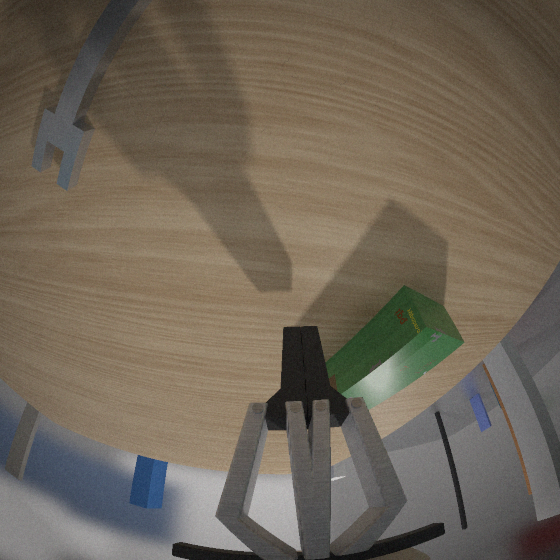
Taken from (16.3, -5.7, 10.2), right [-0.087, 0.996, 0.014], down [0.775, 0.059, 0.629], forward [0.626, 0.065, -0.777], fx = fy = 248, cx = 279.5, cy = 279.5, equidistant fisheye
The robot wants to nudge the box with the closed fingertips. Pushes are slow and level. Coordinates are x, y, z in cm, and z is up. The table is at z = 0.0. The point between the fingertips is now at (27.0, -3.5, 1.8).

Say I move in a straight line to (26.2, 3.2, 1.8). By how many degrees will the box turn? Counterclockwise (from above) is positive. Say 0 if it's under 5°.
-26

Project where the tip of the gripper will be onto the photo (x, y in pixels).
(410, 328)

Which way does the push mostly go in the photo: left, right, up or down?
right

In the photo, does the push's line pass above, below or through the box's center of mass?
Above it

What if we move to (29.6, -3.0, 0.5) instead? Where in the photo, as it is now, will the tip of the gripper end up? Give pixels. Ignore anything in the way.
(301, 345)

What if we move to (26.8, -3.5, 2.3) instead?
(301, 341)
